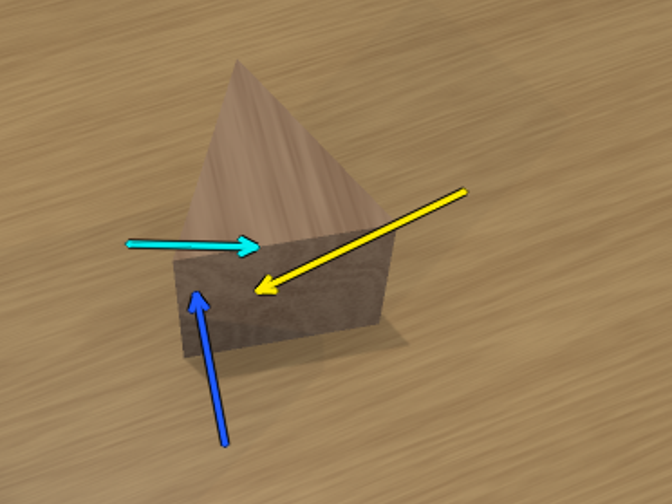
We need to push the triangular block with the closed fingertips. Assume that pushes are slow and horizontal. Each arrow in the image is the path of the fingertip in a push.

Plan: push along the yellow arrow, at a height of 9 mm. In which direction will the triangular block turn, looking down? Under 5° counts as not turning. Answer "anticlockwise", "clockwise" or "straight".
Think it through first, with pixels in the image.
The push goes from (464, 191) to (258, 290).
In the image, it goes mostly left.
The center of mass is at (267, 229). Projected to the push's height, it's at (267, 253).
The push's line passes below the center of mass.
Pushing left, below the center of mass, turns it clockwise.
Answer: clockwise
